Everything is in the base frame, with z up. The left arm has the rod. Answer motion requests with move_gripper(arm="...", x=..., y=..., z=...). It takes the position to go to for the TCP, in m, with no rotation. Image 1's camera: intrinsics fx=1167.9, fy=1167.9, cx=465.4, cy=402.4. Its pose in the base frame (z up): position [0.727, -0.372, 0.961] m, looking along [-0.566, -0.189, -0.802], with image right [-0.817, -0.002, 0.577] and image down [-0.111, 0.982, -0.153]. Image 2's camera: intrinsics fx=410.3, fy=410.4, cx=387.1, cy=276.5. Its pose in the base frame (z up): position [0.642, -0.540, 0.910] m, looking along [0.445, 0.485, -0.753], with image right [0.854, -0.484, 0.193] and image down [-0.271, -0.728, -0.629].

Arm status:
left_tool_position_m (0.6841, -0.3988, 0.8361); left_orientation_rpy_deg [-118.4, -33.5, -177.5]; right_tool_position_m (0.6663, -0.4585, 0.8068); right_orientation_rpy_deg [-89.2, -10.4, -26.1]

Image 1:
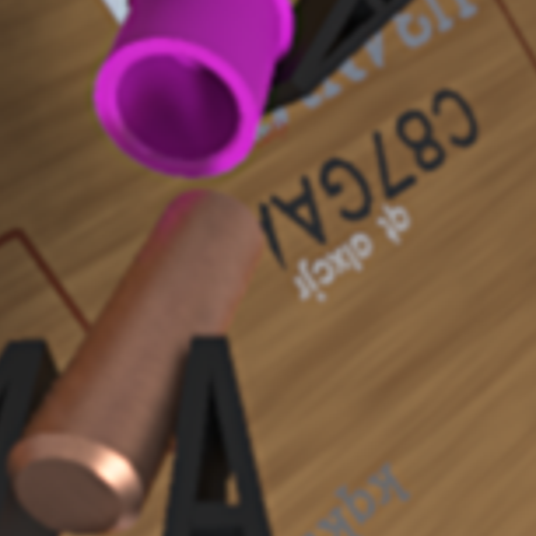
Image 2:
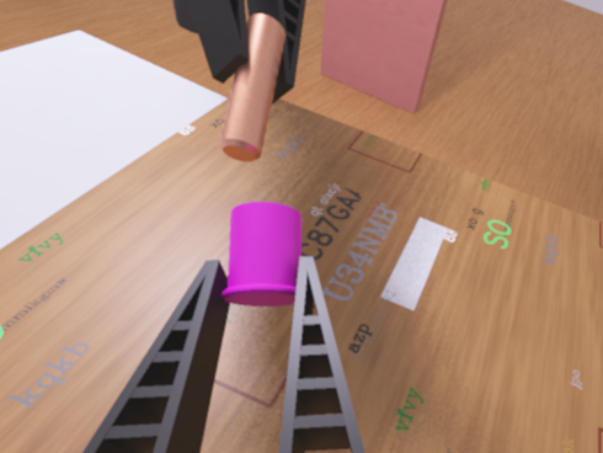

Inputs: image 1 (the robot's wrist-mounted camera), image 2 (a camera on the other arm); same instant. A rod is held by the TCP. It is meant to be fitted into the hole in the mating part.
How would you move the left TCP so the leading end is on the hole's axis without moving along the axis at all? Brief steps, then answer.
Now at (0.6841, -0.3988, 0.8361)
Move by (0.0087, -0.0025, -0.0018)
x: 0.6841 + 0.0087 = 0.6928
y: -0.3988 - 0.0025 = -0.4013
z: 0.8361 - 0.0018 = 0.8343
Answer: move_gripper(arm="left", x=0.6928, y=-0.4013, z=0.8343)

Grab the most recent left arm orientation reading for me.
[-118.4, -33.5, -177.5]
